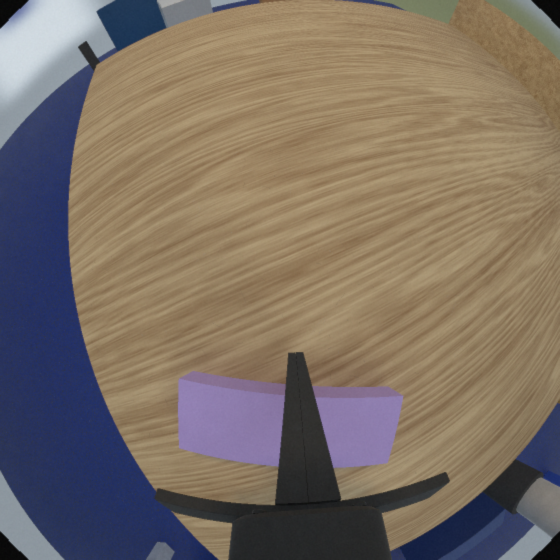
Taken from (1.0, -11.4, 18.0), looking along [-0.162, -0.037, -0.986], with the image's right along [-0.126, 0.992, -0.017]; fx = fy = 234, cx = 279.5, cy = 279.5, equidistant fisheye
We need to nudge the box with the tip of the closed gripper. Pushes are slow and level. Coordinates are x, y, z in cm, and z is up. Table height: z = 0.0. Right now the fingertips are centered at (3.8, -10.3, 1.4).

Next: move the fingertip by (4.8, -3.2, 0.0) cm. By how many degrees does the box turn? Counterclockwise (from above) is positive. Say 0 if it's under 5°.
26

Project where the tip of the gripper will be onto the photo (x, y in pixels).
(243, 413)
